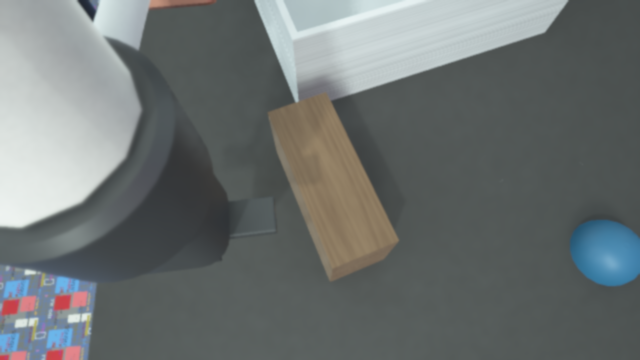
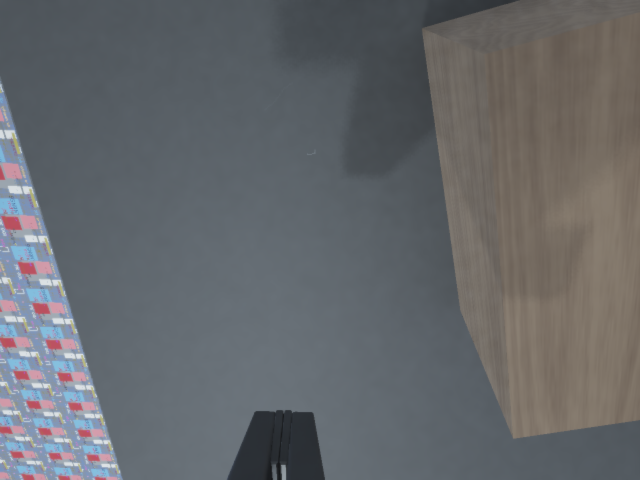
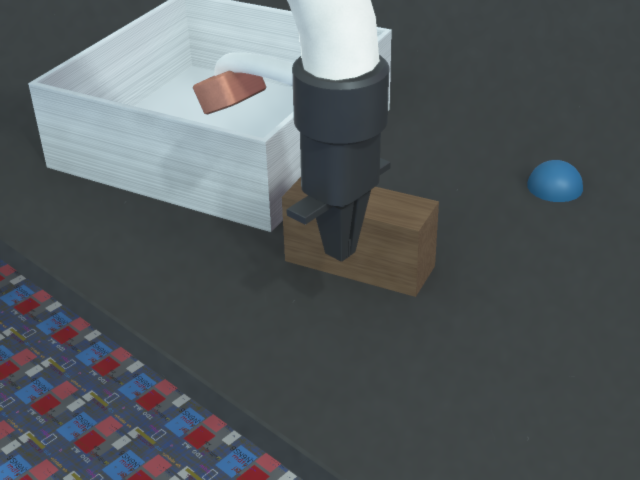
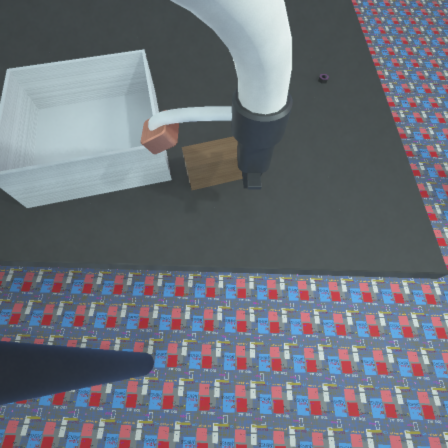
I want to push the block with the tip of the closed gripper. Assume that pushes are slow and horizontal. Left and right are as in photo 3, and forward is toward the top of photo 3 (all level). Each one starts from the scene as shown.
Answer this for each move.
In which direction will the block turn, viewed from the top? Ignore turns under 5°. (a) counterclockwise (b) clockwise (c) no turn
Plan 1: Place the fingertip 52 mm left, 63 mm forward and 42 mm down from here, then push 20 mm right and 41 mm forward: b
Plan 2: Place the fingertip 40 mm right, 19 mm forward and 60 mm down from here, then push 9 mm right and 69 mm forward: a
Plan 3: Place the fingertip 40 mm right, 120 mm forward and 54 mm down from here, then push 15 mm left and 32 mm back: b
